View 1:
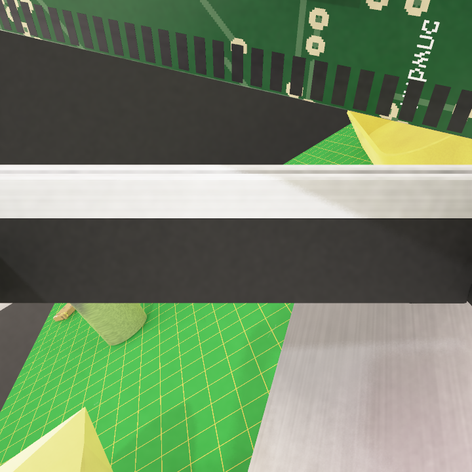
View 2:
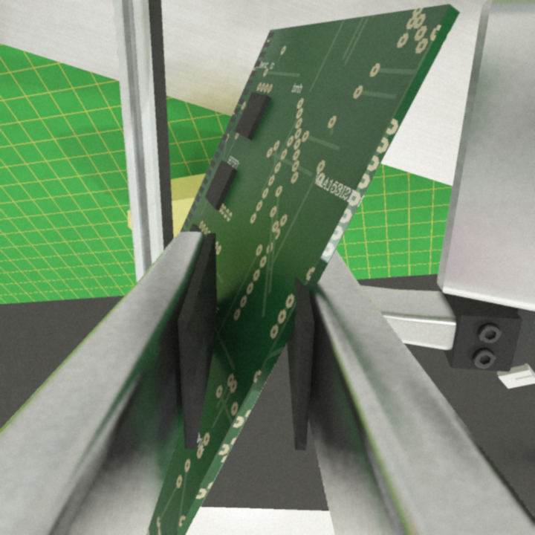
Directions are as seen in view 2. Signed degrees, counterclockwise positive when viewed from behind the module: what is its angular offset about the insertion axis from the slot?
-26
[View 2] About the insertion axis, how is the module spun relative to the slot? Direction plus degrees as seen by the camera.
CW 26°
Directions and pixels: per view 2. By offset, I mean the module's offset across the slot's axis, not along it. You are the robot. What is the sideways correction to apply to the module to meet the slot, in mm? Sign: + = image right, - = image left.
-15.4 mm
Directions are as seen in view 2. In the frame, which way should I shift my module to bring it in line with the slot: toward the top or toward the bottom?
top
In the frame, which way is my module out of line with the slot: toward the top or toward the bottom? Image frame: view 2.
bottom
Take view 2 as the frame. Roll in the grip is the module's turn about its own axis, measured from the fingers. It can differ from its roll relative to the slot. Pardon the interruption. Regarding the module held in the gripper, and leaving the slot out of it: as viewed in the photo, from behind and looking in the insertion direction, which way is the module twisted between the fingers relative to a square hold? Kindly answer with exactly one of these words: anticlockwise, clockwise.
clockwise
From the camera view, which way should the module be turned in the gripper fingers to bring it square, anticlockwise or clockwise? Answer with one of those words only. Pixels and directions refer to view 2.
anticlockwise
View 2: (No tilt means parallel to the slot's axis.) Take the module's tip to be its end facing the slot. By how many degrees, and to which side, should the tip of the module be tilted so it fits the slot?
18° to the right
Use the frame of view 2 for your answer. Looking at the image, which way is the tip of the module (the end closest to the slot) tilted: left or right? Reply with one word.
left
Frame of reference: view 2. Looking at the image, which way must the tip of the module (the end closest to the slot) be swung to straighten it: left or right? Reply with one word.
right
